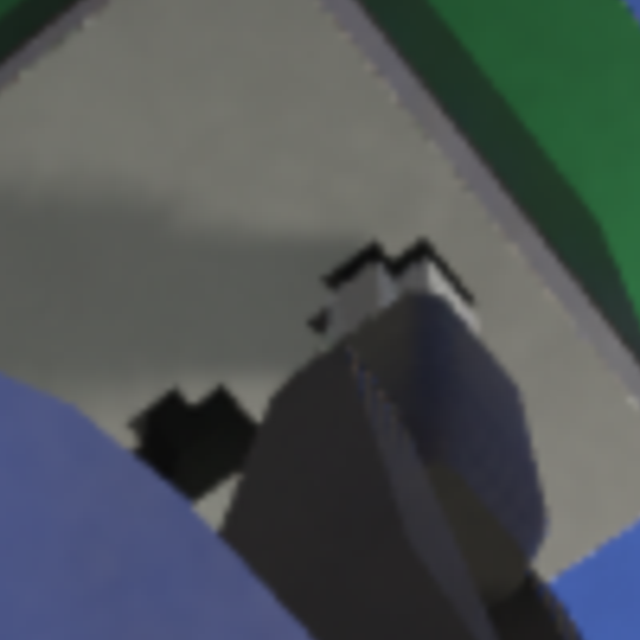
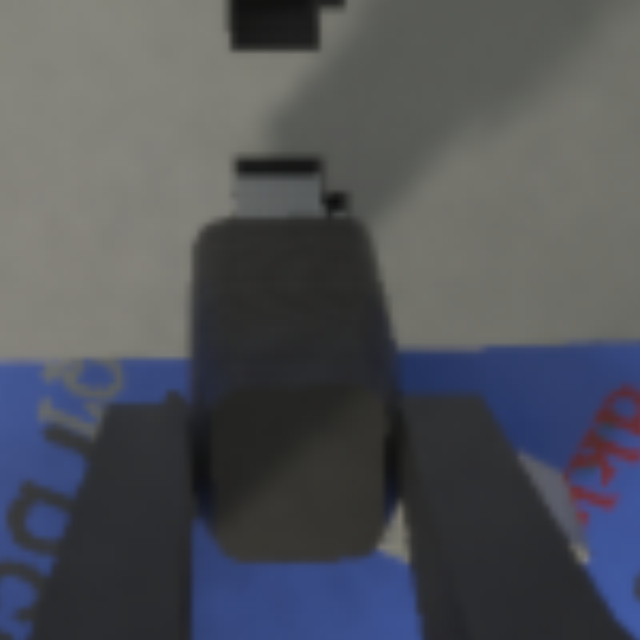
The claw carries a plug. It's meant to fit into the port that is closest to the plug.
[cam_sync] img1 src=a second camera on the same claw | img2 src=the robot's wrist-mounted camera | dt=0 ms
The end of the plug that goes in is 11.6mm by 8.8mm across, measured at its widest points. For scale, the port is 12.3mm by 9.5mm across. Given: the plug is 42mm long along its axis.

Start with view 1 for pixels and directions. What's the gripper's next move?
It's lined up and straight, so guide it straight in.
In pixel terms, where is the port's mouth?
(391, 312)
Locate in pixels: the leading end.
(394, 328)
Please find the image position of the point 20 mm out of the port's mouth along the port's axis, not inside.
(398, 406)
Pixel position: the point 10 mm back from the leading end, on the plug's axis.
(397, 374)
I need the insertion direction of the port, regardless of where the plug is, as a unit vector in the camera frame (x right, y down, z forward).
[-0.02, -0.32, 0.95]
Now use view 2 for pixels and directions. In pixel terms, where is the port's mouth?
(278, 227)
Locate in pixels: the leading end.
(277, 242)
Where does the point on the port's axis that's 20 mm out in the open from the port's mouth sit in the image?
(287, 319)
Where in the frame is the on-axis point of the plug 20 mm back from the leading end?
(286, 338)
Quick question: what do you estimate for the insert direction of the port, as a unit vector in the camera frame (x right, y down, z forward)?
[-0.02, -0.32, 0.95]
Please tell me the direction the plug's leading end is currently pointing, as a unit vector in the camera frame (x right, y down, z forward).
[-0.02, -0.32, 0.95]
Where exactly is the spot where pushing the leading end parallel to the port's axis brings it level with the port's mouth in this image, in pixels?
(276, 228)
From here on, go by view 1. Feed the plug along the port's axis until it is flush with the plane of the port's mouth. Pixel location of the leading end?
(393, 313)
